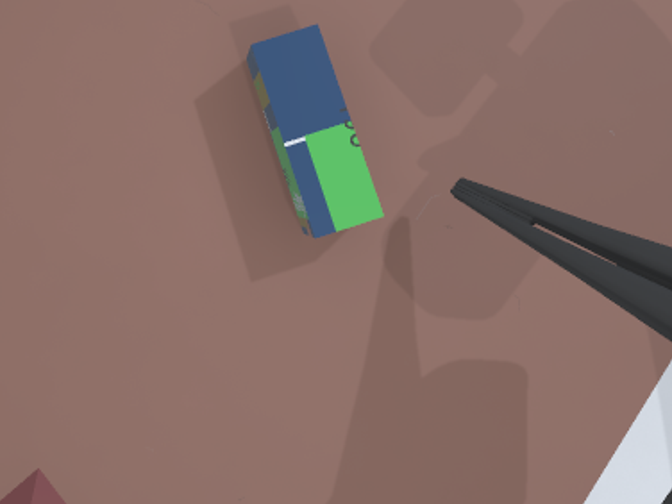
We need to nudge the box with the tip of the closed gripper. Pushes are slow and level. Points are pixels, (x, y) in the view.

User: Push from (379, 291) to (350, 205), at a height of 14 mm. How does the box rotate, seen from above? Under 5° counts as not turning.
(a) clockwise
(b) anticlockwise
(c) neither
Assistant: c
